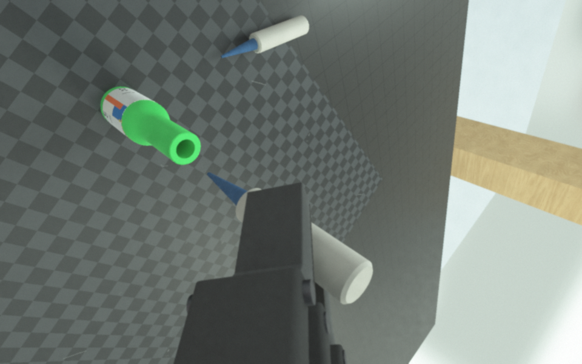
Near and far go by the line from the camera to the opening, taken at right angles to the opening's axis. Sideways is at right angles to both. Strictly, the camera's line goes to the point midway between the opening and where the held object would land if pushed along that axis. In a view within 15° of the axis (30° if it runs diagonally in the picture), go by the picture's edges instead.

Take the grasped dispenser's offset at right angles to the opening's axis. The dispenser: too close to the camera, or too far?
Too far

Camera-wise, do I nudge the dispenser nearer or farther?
nearer

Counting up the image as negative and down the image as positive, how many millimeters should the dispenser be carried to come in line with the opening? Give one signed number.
-3.2 mm

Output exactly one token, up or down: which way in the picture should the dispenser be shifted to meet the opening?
up
